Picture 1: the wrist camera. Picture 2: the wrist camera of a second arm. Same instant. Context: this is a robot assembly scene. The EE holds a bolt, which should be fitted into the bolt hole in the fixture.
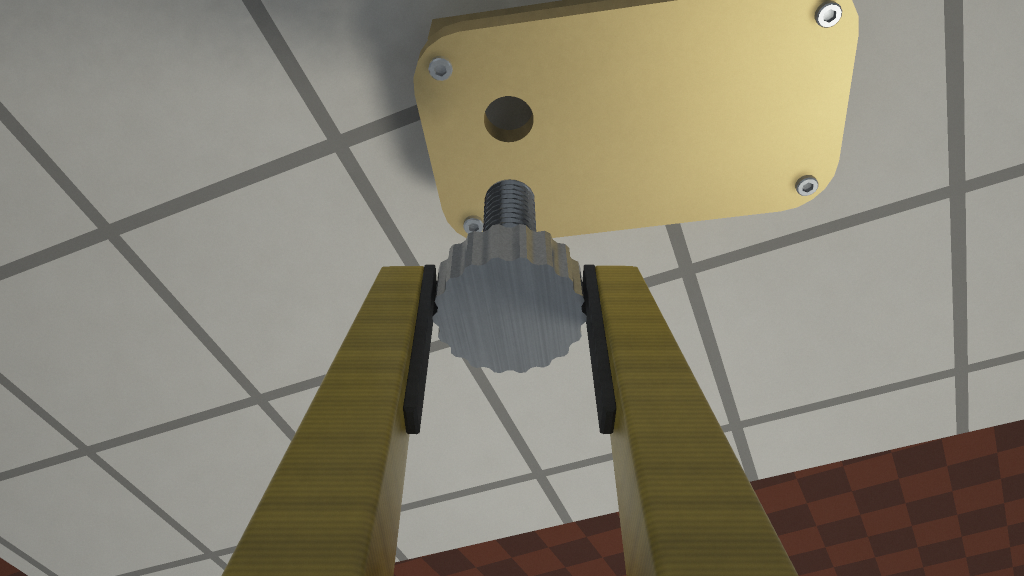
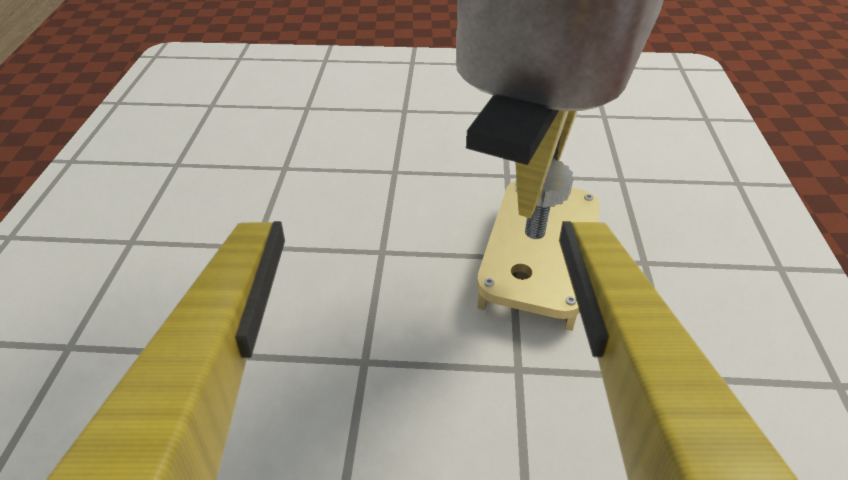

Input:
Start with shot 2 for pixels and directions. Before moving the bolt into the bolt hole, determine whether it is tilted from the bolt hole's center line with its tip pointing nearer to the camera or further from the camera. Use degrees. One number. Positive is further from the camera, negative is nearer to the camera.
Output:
0
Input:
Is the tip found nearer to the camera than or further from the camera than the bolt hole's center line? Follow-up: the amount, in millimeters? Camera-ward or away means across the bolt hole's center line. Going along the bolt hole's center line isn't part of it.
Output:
0 mm
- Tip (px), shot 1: (509, 200)
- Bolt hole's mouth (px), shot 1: (508, 119)
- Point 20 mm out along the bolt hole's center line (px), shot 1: (508, 176)
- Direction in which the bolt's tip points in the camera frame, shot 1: [0.00, -0.62, 0.78]
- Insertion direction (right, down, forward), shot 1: [0.00, -0.62, 0.78]
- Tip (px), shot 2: (534, 232)
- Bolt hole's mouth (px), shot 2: (521, 271)
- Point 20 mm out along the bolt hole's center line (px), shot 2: (527, 236)
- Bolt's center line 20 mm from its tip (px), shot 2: (542, 191)
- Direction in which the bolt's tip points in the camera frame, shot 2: [0.01, 0.71, 0.70]
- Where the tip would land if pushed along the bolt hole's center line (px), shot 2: (527, 273)
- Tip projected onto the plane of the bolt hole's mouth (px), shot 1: (509, 133)
